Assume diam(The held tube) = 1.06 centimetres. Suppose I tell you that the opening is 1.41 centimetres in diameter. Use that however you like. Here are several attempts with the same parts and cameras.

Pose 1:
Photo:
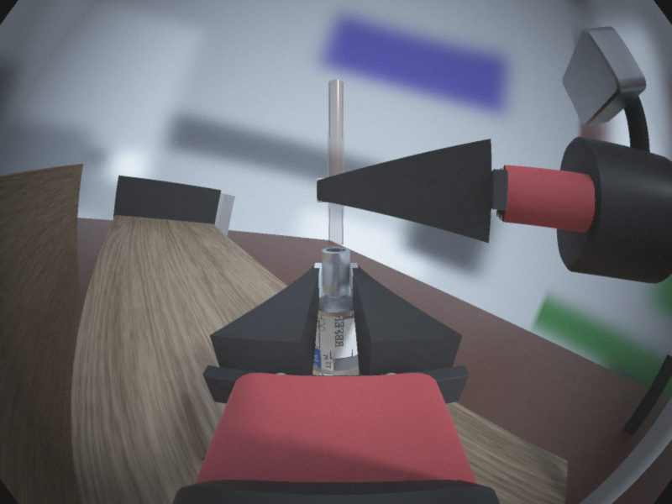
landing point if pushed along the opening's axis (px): [335, 249]

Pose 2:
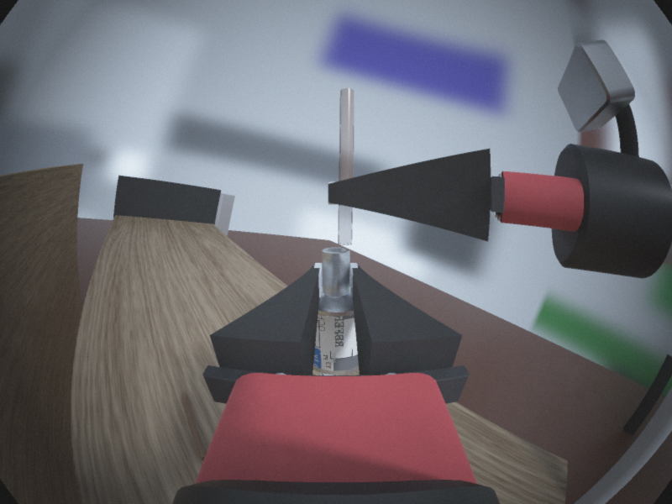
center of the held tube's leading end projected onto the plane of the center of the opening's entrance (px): [344, 246]
